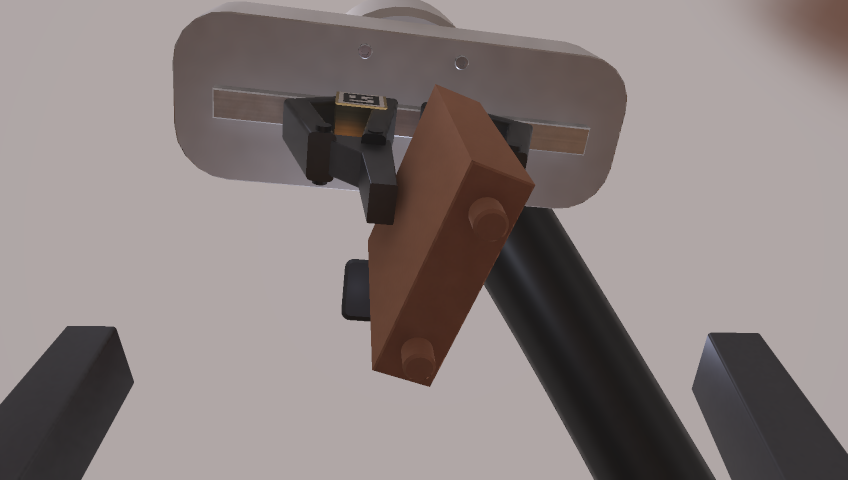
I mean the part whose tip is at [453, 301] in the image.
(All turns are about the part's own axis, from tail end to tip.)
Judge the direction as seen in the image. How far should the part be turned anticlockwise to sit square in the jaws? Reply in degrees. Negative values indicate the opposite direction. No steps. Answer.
+15.8

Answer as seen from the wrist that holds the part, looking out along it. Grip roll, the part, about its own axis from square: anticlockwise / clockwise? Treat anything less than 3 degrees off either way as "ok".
Anticlockwise
